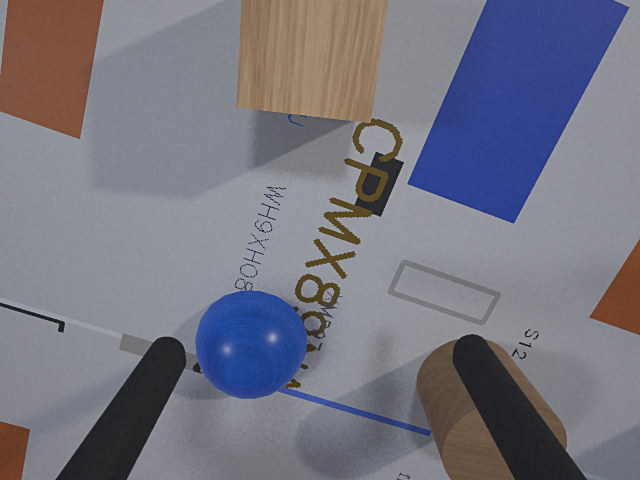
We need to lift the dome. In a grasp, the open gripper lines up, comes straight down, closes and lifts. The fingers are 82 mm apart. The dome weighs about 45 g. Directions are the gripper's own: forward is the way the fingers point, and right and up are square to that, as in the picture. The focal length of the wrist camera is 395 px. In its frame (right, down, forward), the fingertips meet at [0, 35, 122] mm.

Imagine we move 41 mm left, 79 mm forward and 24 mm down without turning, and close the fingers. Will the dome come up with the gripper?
No

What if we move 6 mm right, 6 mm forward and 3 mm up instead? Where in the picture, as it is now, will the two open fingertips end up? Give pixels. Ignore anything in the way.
[211, 332] and [465, 330]
